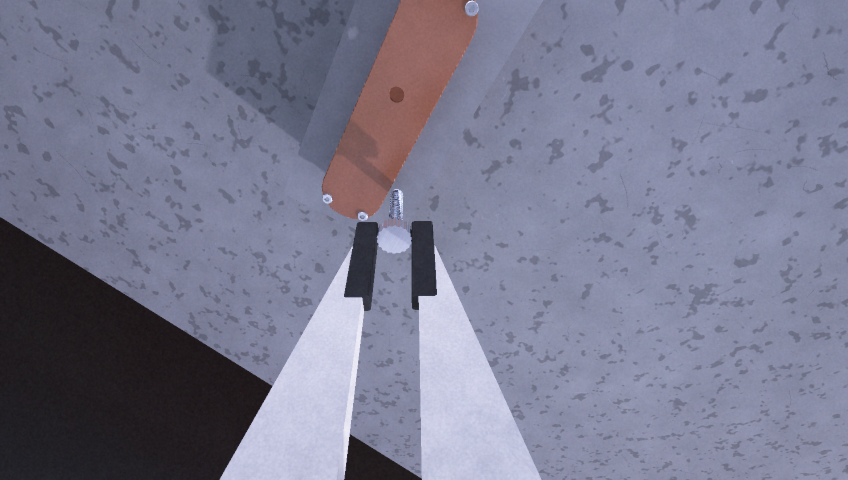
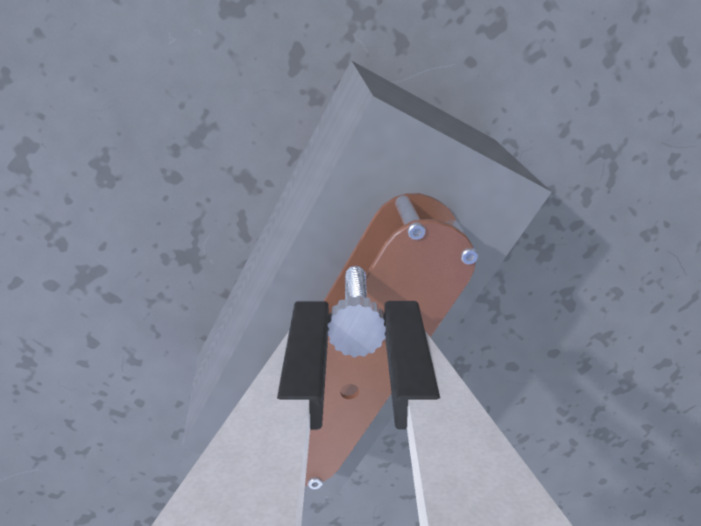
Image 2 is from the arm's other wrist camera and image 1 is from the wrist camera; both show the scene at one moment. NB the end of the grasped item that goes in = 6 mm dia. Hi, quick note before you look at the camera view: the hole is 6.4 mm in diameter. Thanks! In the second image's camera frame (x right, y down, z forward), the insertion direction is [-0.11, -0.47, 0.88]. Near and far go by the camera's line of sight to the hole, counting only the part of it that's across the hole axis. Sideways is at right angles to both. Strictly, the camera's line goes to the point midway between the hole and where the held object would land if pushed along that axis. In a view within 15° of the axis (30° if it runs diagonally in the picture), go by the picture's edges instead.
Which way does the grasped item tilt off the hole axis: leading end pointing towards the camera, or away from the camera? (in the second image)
Away
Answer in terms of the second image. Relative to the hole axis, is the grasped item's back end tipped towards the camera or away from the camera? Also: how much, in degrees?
Towards, 7 degrees
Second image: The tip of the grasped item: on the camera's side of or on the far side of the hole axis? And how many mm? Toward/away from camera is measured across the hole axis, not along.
Camera's side, 44.1 mm
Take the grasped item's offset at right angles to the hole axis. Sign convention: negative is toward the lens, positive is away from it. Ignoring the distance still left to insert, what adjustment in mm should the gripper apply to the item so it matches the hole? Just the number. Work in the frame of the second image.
44.1
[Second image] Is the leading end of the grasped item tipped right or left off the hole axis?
Right
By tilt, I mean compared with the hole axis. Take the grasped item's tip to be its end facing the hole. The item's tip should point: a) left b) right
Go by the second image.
a
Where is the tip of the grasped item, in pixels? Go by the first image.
(396, 194)
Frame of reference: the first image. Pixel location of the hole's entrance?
(396, 94)
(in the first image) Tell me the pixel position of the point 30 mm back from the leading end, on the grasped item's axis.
(394, 232)
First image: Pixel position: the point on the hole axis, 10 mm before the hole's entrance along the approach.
(392, 100)
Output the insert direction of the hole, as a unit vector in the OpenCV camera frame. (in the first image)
[0.09, -0.54, 0.84]
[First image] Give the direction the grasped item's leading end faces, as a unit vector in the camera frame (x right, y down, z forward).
[-0.02, -0.62, 0.78]
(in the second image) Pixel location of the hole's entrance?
(349, 391)
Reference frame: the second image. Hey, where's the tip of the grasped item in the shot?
(355, 274)
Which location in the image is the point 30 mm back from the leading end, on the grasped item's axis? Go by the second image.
(356, 322)
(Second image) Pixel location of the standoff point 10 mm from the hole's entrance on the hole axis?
(353, 412)
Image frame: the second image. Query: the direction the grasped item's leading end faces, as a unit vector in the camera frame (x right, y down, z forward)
[0.00, -0.38, 0.93]
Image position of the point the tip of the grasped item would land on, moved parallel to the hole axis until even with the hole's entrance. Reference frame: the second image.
(354, 272)
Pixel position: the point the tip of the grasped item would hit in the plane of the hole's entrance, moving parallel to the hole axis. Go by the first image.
(397, 192)
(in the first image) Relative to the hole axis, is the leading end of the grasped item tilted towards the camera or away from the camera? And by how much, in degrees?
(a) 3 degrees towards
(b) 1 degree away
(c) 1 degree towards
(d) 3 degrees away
a
